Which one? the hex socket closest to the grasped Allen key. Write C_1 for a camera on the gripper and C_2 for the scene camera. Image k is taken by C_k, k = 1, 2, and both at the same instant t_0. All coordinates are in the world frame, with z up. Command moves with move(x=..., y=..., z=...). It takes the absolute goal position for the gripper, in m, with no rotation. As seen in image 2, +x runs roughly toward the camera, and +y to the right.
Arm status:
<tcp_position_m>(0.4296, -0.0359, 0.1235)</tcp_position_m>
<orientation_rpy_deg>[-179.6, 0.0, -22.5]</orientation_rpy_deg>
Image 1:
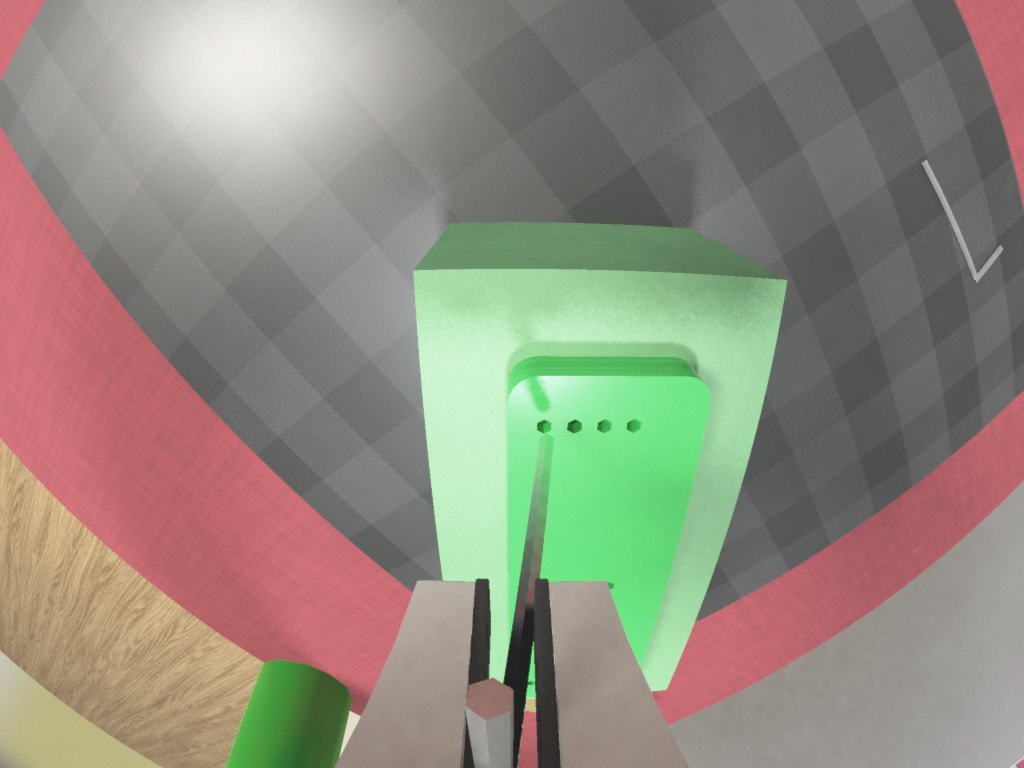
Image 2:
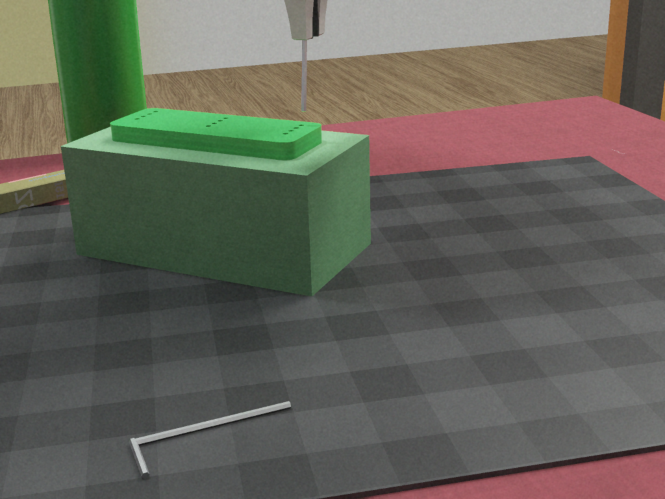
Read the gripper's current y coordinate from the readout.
-0.0359
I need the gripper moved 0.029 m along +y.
move(x=0.4296, y=-0.0069, z=0.1235)
